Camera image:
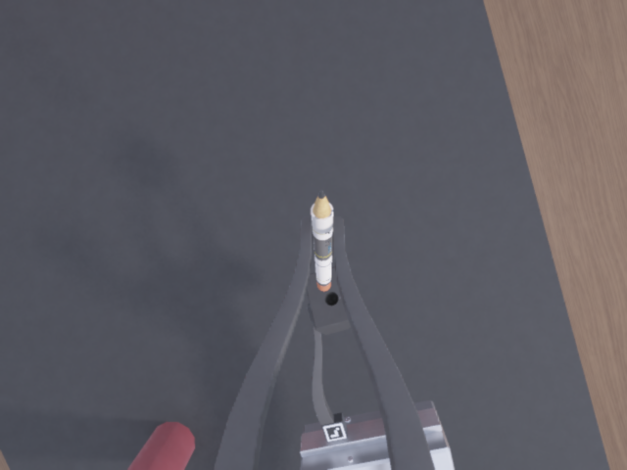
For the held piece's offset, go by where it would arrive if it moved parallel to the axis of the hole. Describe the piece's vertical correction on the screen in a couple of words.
Move it down

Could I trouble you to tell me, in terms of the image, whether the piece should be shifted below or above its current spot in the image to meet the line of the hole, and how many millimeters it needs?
Below, 3 mm

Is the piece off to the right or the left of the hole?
It's off to the right.

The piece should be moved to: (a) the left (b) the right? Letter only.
a

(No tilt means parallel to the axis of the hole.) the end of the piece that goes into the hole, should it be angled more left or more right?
right

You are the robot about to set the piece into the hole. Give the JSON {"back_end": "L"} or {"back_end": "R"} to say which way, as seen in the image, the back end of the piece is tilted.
{"back_end": "R"}

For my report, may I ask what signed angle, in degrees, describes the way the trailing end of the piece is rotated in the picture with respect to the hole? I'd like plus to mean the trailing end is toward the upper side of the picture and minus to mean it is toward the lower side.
+4.1°

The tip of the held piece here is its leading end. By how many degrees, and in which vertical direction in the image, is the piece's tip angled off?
4.1° down

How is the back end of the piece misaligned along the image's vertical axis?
Tilted up
